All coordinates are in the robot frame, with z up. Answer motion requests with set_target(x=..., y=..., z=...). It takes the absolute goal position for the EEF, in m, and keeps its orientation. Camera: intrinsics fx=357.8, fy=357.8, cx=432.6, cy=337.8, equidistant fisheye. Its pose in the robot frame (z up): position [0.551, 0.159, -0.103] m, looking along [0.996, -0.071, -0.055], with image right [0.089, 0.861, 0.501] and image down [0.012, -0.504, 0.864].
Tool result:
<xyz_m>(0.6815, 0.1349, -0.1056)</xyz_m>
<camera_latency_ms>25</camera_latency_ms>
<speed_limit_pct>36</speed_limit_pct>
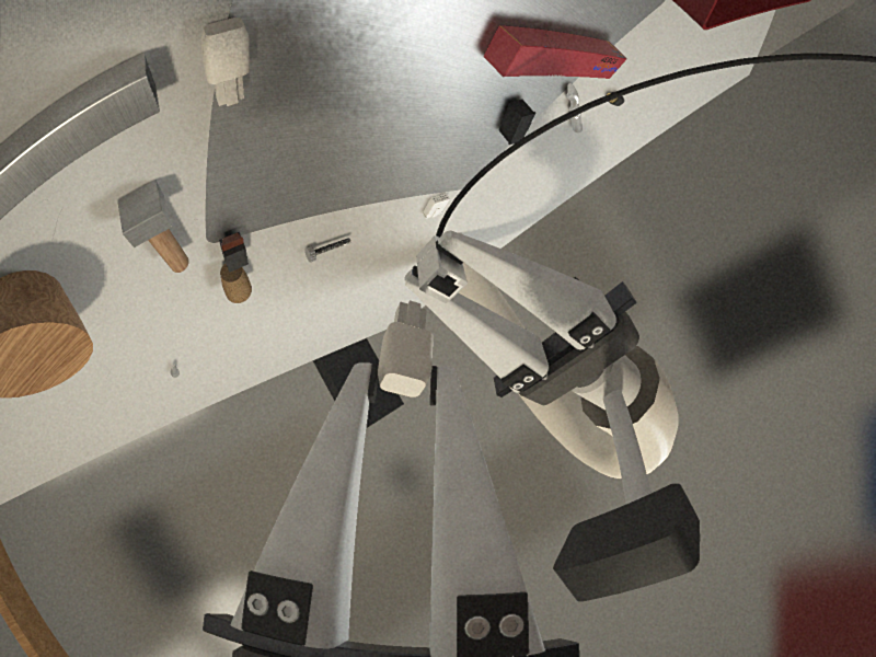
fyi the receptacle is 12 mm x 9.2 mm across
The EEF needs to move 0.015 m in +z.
set_target(x=0.6815, y=0.1349, z=-0.0906)
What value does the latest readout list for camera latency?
25 ms
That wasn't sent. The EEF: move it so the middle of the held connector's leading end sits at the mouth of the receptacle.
set_target(x=0.6797, y=0.1519, z=-0.1072)
